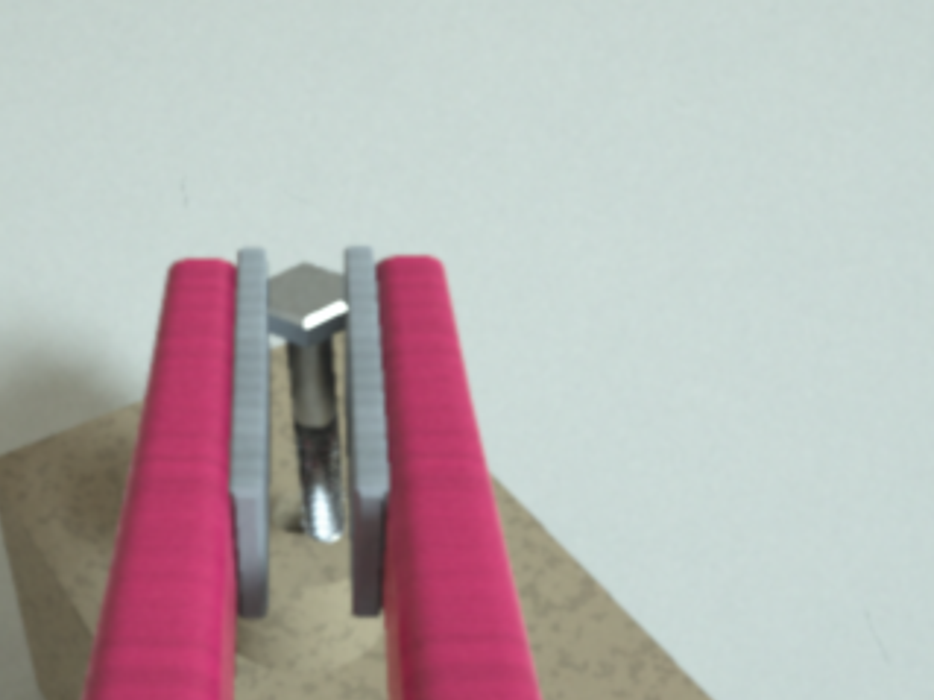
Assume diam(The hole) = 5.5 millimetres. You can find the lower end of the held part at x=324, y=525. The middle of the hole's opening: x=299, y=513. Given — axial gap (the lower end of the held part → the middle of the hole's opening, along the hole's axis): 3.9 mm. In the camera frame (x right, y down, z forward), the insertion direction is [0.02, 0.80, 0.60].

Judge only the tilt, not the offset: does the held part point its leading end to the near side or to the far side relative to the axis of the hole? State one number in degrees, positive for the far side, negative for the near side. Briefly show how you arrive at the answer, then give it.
Leading end at x=324, y=525
30 mm back along its center line: x=305, y=293
If it were straight, that would be at x=324, y=267
The difference has a component of 24.4 px to the near side
At about 8.02 px/mm, that's 24.4 / 8.02 = 3.0 mm
Its upper end leans asin(3.0 / 30) = 6° that way, so its leading end points to the far side
So: 6

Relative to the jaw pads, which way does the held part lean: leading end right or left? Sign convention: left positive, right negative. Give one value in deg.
-3

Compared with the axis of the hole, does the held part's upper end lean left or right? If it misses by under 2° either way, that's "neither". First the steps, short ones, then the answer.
Leading end at x=324, y=525
30 mm back along its center line: x=305, y=293
If it were straight, that would be at x=324, y=267
The difference has a component of 19.0 px left
At about 12.89 px/mm, that's 19.0 / 12.89 = 1.5 mm
Its upper end leans asin(1.5 / 30) = 3° that way, so its leading end points right
So: left

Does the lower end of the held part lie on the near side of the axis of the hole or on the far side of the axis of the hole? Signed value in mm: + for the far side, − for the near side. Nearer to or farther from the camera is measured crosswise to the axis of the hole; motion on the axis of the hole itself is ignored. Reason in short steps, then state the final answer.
Leading end at x=324, y=525, hole at x=299, y=513
Gap along the axis ≈ 3.9 mm
Pushed straight in, it lands at x=324, y=553
Its miss has a component of 41.0 px to the near side
Scale that way ≈ 7.83 px/mm
Offset = 41.0 / 7.83 = 5.2 mm
So: -5.2

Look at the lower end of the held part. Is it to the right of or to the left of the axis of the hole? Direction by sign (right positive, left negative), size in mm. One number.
2.3

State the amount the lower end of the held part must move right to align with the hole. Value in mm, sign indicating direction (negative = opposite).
-2.3
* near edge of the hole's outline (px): x=299, y=534
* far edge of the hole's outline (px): x=299, y=492
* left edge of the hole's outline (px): x=271, y=513
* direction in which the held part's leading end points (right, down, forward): [0.07, 0.73, 0.68]
